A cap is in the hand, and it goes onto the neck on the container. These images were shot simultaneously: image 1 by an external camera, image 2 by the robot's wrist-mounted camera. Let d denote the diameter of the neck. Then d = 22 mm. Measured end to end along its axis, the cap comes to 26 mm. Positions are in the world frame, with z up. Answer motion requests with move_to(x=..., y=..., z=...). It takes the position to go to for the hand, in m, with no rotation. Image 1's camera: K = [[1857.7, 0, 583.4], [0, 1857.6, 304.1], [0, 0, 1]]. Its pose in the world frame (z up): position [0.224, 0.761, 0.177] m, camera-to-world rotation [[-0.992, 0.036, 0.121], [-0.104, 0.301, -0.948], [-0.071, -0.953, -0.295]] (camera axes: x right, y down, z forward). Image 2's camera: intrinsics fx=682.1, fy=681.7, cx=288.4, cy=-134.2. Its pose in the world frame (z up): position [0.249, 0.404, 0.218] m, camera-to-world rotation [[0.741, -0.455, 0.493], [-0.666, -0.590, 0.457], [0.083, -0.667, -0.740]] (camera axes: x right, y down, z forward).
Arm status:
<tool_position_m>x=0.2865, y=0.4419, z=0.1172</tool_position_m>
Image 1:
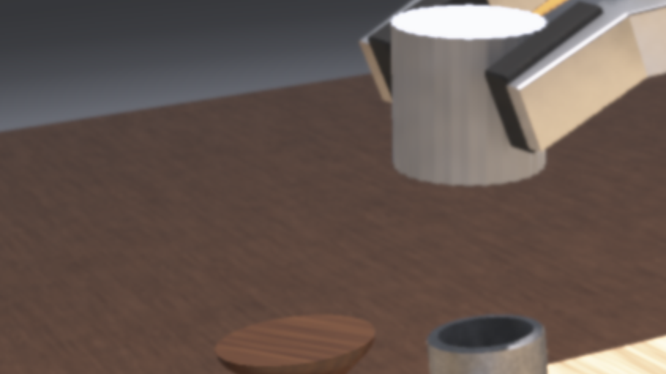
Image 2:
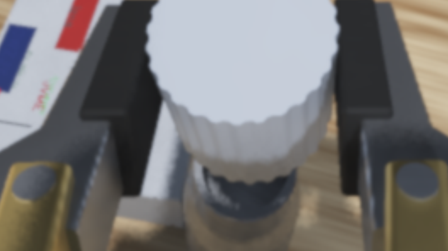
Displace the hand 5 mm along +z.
move_to(x=0.2865, y=0.4419, z=0.1222)
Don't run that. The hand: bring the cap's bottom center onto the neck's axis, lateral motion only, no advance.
move_to(x=0.2863, y=0.4420, z=0.1172)
